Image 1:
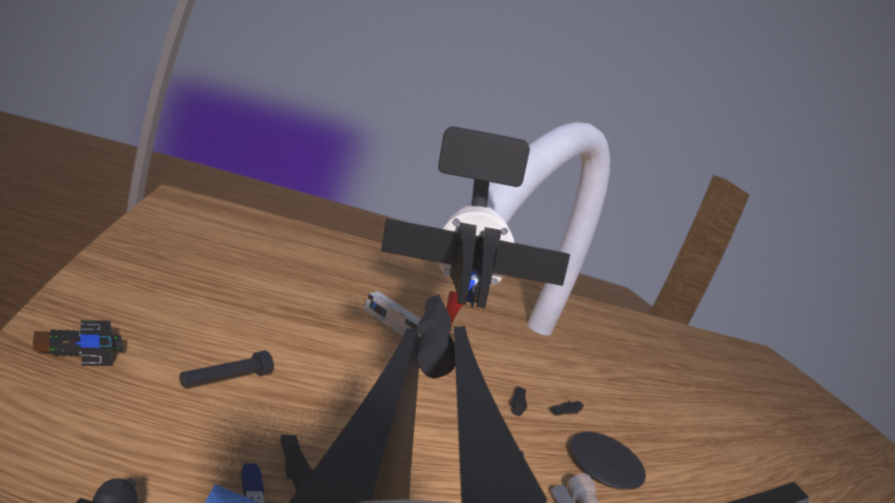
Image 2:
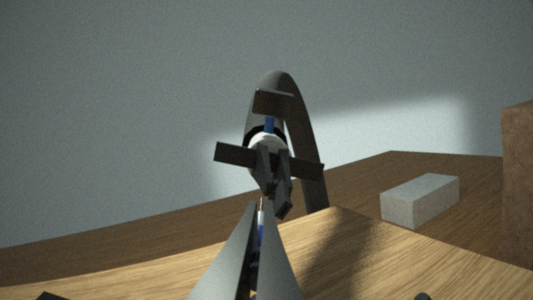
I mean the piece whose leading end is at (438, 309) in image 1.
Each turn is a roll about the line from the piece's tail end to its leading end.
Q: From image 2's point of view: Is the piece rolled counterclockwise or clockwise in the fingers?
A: Clockwise
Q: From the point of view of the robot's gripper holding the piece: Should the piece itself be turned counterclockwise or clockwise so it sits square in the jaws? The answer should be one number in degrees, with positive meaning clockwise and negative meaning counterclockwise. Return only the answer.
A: 22
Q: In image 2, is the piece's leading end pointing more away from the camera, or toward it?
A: Toward
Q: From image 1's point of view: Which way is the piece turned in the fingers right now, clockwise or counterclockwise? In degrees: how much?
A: Counterclockwise, 22°
